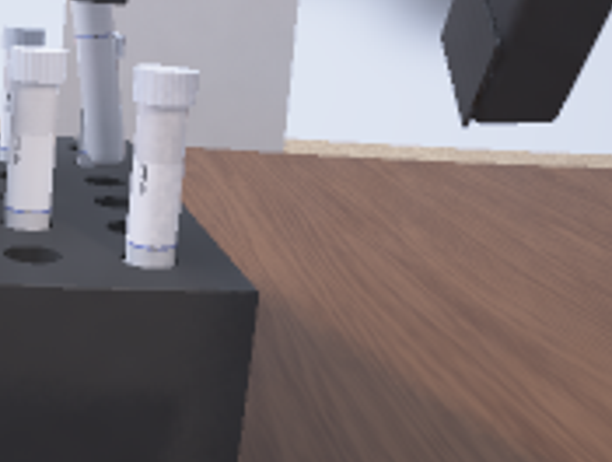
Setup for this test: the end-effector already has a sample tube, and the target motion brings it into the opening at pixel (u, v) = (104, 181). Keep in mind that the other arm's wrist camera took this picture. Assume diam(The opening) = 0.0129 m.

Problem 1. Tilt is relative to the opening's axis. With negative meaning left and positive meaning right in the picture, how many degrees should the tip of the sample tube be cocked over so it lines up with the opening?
-11°
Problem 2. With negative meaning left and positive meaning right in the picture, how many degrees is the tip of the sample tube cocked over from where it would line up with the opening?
11°
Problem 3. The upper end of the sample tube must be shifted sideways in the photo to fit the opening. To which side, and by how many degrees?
Right, 11°
